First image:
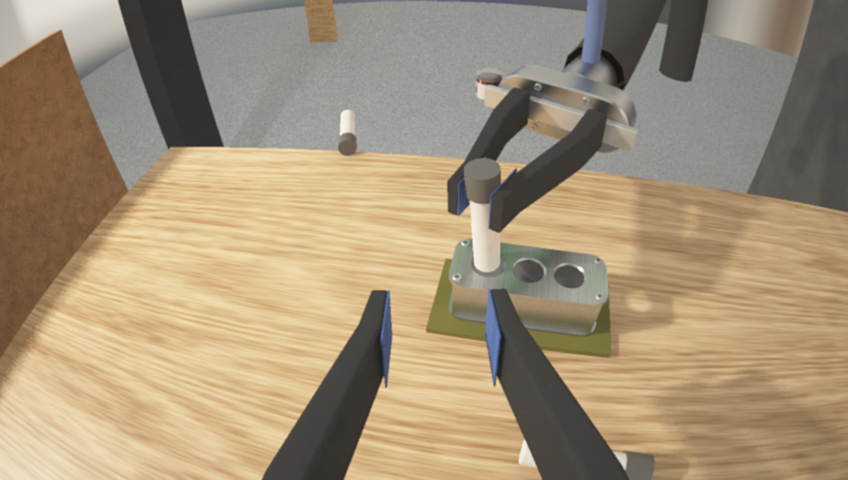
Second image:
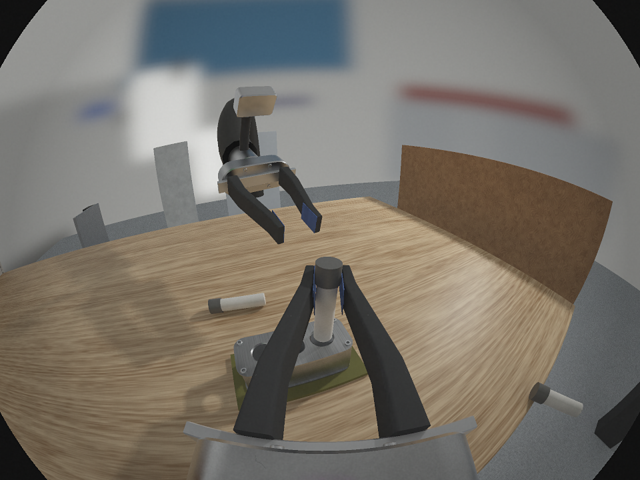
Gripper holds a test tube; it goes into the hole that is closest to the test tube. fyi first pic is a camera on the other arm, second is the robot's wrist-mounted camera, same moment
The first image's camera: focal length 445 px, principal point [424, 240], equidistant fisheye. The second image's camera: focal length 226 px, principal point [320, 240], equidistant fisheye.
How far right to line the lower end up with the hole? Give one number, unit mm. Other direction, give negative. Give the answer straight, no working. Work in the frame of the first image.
0.7

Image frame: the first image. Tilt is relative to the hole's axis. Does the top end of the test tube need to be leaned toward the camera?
No

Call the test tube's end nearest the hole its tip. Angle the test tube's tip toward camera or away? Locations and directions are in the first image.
toward

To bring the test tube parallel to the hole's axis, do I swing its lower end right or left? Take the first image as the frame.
left

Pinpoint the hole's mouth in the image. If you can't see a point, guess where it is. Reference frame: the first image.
[488, 264]

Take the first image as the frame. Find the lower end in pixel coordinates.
[487, 263]

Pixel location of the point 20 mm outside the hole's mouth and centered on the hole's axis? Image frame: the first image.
[490, 239]

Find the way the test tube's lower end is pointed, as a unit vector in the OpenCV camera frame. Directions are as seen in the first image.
[0.13, 0.71, 0.70]

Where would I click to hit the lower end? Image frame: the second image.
[322, 336]

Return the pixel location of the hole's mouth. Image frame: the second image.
[321, 337]

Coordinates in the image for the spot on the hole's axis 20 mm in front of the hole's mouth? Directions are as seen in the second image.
[321, 320]

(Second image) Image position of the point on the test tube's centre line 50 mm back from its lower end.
[327, 284]

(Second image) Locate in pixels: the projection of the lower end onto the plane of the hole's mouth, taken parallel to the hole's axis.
[322, 336]

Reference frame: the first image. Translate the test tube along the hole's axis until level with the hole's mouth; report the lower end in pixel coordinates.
[487, 264]

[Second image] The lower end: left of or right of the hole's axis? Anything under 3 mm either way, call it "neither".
neither
